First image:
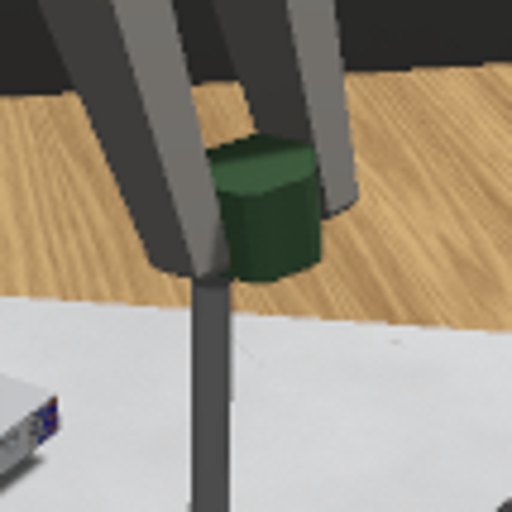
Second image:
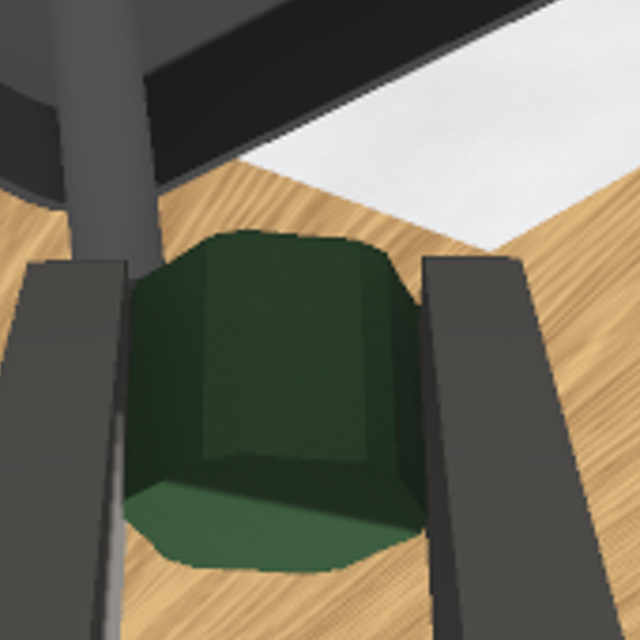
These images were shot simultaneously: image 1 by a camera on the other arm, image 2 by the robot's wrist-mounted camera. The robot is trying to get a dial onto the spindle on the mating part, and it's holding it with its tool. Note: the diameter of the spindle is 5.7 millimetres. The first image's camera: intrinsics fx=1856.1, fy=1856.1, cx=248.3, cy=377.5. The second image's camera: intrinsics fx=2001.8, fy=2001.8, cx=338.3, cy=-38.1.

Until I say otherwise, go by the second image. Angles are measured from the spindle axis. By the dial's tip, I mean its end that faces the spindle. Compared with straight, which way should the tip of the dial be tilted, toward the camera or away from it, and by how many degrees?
Toward the camera, 2°
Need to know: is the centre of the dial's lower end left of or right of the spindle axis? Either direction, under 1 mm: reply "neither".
Right
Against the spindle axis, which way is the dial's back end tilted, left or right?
Left
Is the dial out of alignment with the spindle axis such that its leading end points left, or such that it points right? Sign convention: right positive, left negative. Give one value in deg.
8
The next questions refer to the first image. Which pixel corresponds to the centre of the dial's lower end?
(264, 253)
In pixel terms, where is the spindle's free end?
(212, 279)
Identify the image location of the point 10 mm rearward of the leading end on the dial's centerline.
(256, 189)
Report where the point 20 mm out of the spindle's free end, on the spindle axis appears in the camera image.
(214, 145)
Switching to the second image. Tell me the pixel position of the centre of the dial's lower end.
(275, 298)
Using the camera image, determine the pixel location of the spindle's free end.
(122, 300)
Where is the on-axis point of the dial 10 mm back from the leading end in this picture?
(276, 451)
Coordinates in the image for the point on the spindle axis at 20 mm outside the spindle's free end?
(156, 625)
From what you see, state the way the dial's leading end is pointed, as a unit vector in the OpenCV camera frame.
[-0.02, -0.79, 0.62]
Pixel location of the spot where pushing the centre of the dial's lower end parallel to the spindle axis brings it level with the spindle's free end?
(272, 279)
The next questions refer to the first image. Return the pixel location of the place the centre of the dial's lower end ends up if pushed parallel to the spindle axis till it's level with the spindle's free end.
(264, 261)
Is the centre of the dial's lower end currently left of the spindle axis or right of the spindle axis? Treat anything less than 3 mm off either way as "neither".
Right
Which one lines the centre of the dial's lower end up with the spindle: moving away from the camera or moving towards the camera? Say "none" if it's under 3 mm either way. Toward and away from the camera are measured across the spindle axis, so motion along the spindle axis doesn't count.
Towards
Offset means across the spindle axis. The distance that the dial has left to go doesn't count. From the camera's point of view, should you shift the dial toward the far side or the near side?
The near side
